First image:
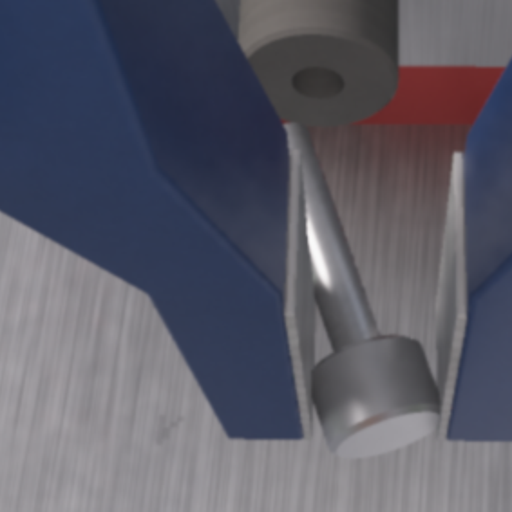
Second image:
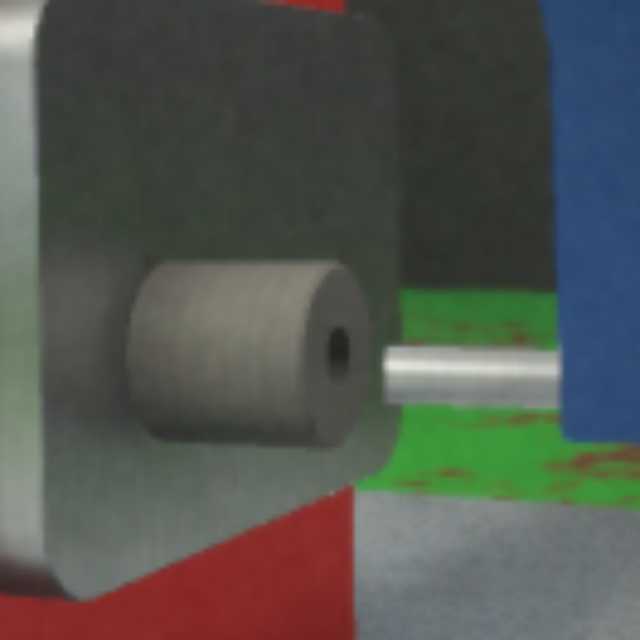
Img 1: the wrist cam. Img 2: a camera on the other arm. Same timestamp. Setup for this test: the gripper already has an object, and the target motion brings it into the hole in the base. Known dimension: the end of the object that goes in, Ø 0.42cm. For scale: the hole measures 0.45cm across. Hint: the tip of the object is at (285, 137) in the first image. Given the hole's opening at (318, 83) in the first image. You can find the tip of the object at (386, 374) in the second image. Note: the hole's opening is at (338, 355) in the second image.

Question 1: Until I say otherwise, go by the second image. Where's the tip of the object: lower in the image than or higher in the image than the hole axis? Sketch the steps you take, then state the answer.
Tip at (386, 374), hole at (338, 355)
Gap along the axis ≈ 4.9 mm
Pushed straight in, it lands at (324, 372)
Its miss has a component of 16.9 px down in the image
Scale that way ≈ 13.59 px/mm
Offset = 16.9 / 13.59 = 1.2 mm
Answer: lower
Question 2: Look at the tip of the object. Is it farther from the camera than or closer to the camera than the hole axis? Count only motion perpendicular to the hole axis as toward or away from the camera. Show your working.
The second image: tip at (386, 374), hole at (338, 355)
The first image: tip at (285, 137), hole at (318, 83)
Let g be the gap along the axis, d the offset away from the second image's camera, and s the offset downward in the second image
s ≈ 1.2 mm
In the second image it looks 3.5 mm out along the axis: 0.92 g + 0.39 d = 3.5
In the first image it looks -2.7 mm across the axis (right is positive): 1.0 d - 0.03 s = -2.7
Solving: g = 4.9 mm, d = -2.7 mm
Answer: closer
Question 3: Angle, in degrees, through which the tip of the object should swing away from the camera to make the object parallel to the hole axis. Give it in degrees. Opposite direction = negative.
19
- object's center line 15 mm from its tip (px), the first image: (338, 289)
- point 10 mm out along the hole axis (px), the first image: (315, 184)
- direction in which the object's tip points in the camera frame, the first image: [-0.32, -0.91, 0.26]
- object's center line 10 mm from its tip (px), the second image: (526, 378)
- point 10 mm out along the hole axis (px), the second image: (466, 359)
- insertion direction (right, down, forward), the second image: [-0.92, 0.01, 0.39]
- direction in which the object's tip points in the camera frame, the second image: [-1.00, -0.03, 0.08]
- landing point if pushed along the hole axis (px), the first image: (287, 89)
